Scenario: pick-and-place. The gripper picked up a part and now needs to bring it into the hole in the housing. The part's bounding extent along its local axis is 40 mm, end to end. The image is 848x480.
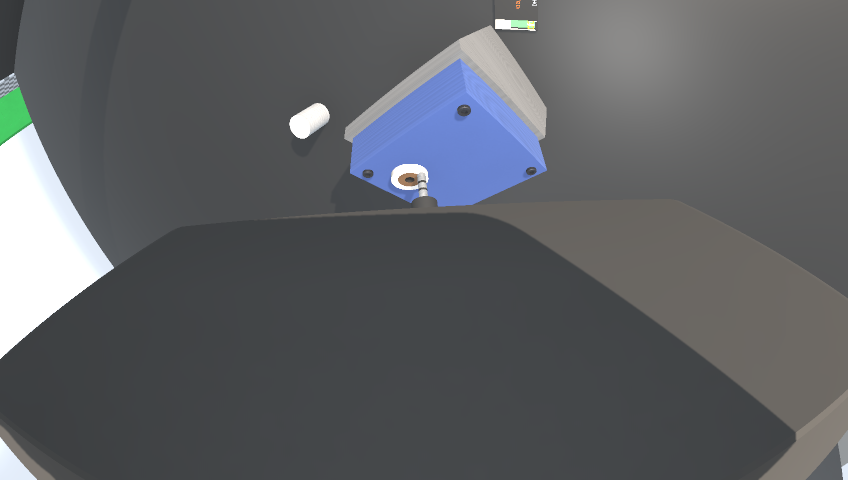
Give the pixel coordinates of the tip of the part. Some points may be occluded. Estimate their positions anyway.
(421, 174)
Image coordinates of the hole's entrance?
(409, 179)
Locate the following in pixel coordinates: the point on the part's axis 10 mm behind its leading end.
(423, 194)
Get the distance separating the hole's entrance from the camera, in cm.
14.9 cm
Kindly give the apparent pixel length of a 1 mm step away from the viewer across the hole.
1.3
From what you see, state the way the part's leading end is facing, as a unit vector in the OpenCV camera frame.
[-0.09, -0.90, 0.43]
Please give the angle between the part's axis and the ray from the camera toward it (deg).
54°
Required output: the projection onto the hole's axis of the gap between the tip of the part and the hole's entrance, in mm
1.1 mm
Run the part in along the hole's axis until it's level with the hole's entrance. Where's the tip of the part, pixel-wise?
(421, 172)
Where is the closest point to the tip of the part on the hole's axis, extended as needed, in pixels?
(409, 181)
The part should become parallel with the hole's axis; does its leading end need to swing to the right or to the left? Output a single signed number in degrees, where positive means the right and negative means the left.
2
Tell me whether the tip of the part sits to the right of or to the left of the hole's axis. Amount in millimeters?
right, 4.9 mm
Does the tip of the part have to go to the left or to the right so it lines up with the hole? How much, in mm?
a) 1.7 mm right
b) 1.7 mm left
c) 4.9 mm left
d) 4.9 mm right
c
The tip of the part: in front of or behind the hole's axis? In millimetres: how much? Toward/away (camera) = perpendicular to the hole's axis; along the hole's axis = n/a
in front, 5.2 mm
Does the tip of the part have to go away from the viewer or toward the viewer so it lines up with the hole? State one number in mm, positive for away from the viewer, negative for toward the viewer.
5.2
